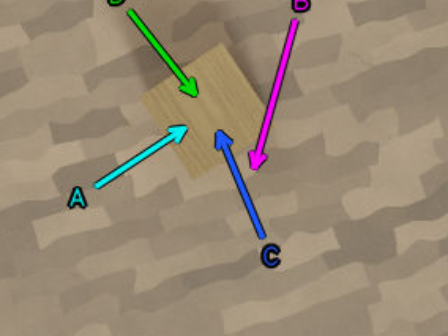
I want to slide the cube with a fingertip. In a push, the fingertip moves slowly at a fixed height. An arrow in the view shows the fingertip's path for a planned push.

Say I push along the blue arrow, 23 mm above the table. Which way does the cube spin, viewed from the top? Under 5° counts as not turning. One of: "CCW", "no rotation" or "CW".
no rotation
